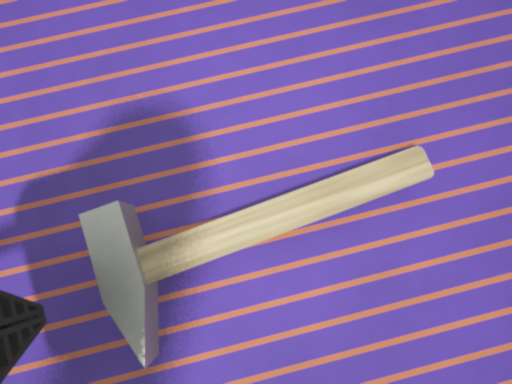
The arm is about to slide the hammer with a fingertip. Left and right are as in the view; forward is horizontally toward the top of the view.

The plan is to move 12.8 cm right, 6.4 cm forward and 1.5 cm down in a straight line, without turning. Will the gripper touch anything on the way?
Yes.
